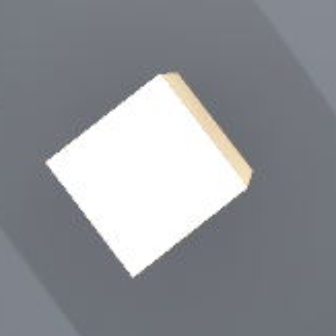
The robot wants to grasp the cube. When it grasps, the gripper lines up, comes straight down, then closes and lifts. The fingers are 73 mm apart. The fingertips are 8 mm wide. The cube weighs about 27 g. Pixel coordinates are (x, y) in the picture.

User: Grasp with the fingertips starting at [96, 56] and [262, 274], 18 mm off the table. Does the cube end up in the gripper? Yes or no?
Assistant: Yes
